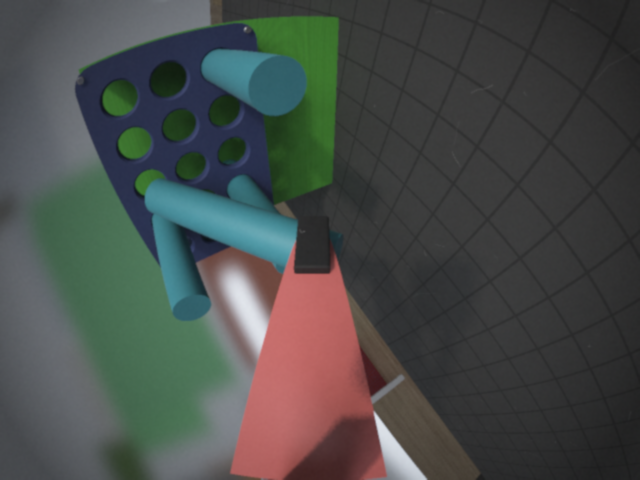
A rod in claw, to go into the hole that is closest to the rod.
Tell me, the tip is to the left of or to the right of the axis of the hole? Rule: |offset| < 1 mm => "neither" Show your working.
Tip at (158,196), hole at (150,185)
Gap along the axis ≈ 16.7 mm
Pushed straight in, it lands at (156,183)
Its miss has a component of 6.1 px to the right
Scale that way ≈ 1.48 px/mm
Offset = 6.1 / 1.48 = 4.1 mm
Final answer: right
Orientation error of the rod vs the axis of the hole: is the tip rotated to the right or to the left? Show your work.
Tip at (158,196)
50 mm back along its center line: (220,218)
If it were straight, that would be at (170,250)
The difference has a component of 56.6 px to the right
At about 2.05 px/mm, that's 56.6 / 2.05 = 27.6 mm
Its tail end leans asin(27.6 / 50) = 34° that way, so its tip points to the left
Final answer: left
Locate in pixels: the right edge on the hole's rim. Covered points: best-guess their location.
(166,182)
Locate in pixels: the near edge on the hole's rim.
(148,170)
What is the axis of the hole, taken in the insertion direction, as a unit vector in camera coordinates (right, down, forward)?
[-0.55, -0.62, 0.56]
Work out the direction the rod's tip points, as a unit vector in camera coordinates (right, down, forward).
[-0.92, -0.31, 0.23]
